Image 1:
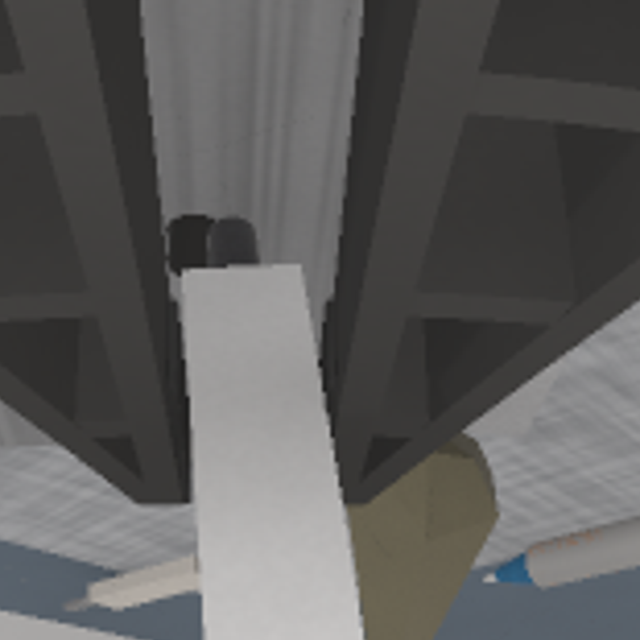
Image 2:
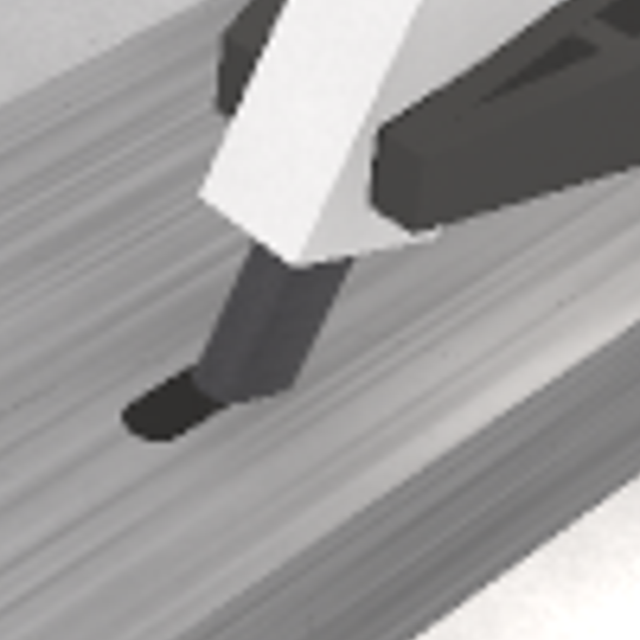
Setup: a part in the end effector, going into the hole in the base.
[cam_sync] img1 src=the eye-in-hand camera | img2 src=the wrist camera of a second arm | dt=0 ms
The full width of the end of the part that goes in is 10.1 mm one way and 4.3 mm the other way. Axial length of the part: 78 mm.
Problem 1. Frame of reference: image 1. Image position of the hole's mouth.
(194, 247)

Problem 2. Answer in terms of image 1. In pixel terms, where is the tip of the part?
(232, 260)

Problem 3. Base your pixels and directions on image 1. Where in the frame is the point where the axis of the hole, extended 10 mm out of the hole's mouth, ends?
(191, 337)

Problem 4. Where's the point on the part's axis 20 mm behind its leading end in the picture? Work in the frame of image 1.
(247, 400)

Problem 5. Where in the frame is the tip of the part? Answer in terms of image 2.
(242, 382)

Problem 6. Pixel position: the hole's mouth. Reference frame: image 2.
(184, 401)

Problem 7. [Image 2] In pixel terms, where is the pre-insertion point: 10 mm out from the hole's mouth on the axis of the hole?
(196, 294)

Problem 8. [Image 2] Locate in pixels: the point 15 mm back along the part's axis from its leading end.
(325, 205)

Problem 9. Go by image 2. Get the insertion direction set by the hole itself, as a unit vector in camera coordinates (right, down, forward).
[-0.09, 0.73, 0.67]

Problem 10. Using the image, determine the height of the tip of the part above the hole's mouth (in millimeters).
3

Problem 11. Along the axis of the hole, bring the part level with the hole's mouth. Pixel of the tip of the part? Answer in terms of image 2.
(238, 412)

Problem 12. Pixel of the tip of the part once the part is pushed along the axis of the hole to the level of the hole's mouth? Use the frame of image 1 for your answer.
(232, 235)

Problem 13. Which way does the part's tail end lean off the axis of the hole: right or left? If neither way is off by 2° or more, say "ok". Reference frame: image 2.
right

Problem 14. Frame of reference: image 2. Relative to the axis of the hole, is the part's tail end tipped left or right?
right

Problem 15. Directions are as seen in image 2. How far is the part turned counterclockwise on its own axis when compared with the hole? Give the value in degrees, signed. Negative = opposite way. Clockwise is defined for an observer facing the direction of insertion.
+1

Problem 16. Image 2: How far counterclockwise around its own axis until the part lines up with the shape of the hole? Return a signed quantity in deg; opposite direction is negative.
-1

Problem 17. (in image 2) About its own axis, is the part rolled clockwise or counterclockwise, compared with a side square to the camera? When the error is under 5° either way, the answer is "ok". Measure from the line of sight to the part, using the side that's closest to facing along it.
clockwise

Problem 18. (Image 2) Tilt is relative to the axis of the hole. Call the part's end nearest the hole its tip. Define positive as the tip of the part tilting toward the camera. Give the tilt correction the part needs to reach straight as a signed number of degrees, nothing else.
-14

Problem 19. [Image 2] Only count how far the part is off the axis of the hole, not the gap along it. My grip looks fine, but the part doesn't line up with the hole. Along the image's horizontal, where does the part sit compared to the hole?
To the right of it.

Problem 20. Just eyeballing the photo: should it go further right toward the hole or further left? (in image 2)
It should go further left.
